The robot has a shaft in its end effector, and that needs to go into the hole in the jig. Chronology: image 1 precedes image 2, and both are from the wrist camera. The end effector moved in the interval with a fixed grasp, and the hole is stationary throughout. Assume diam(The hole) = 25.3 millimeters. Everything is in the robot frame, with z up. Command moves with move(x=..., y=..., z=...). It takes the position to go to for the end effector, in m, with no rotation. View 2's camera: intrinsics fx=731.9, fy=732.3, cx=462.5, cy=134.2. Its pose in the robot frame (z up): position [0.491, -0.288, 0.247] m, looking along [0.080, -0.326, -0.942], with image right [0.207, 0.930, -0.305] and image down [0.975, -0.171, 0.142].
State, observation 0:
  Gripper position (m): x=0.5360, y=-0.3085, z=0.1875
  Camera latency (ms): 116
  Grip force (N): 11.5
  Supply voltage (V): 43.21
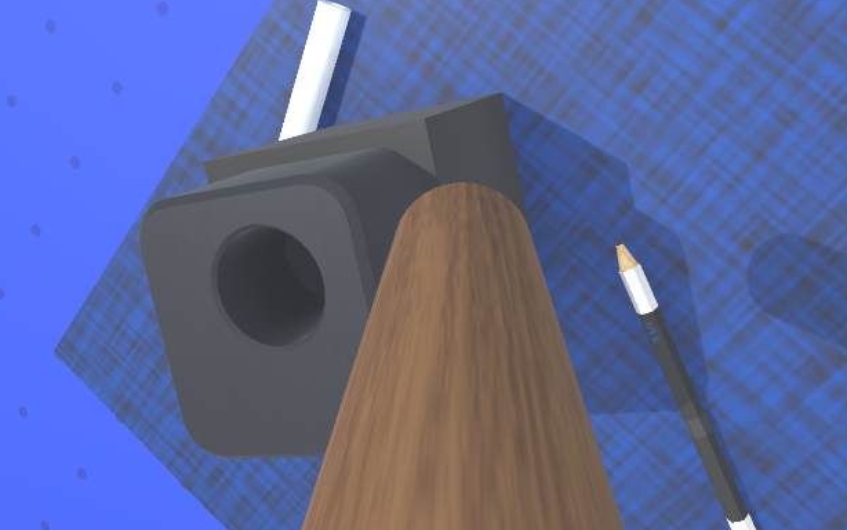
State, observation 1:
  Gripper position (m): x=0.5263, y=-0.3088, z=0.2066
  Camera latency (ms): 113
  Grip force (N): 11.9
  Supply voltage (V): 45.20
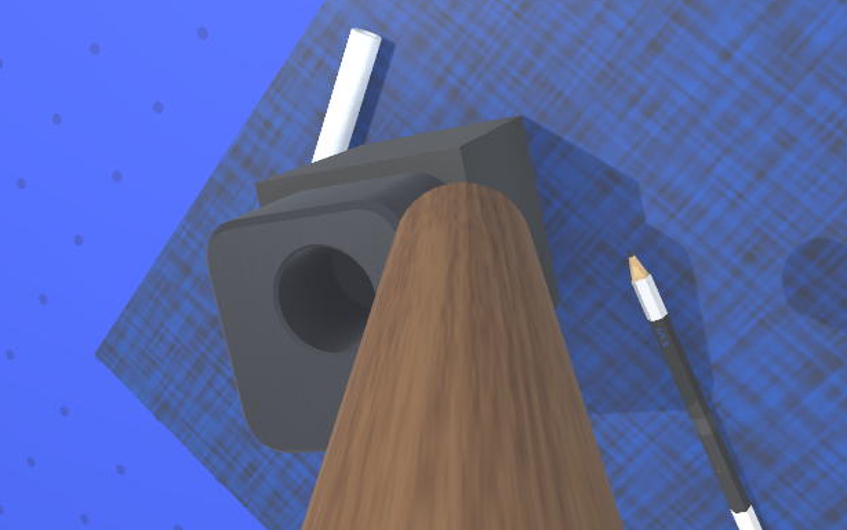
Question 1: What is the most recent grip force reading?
11.9 N
